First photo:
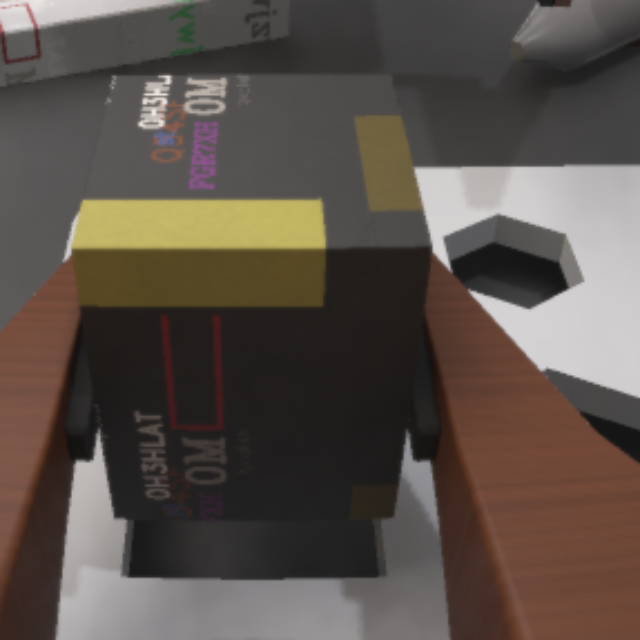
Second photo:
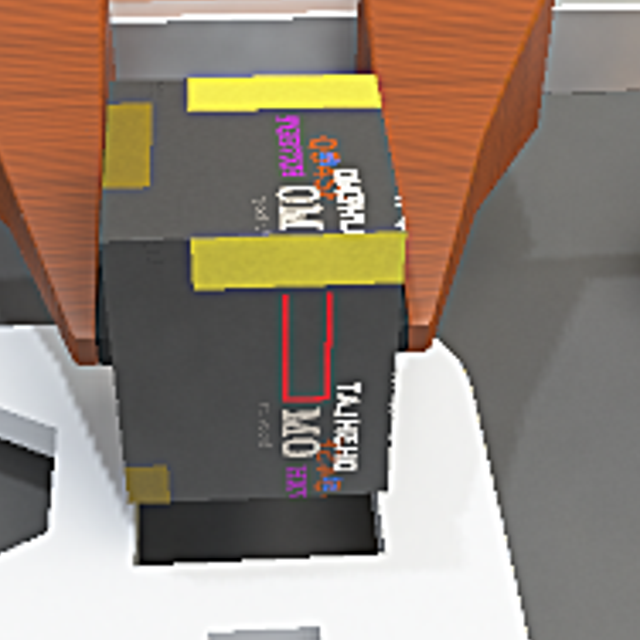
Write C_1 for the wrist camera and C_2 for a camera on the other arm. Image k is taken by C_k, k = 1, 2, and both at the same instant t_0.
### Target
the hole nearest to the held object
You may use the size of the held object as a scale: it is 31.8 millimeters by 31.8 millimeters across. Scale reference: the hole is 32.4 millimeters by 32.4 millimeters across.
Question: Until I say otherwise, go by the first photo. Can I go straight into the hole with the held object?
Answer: Yes. It's lined up and straight, so push it straight in.
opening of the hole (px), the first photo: (253, 478)
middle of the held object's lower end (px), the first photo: (253, 419)
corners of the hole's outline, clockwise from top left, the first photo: (141, 389), (366, 389), (387, 576), (120, 576)
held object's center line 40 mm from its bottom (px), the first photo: (251, 151)
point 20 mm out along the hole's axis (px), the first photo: (253, 375)
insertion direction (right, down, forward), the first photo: [0.00, 0.86, 0.51]
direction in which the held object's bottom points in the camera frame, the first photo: [0.01, 0.86, 0.50]
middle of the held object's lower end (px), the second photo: (253, 409)
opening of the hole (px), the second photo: (255, 469)
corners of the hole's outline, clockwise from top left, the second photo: (138, 393), (361, 384), (386, 554), (133, 566)
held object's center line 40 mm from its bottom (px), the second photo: (247, 152)
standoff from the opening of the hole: 11.7 mm
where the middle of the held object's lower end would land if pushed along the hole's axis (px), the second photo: (255, 470)
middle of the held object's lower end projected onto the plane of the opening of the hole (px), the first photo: (253, 476)
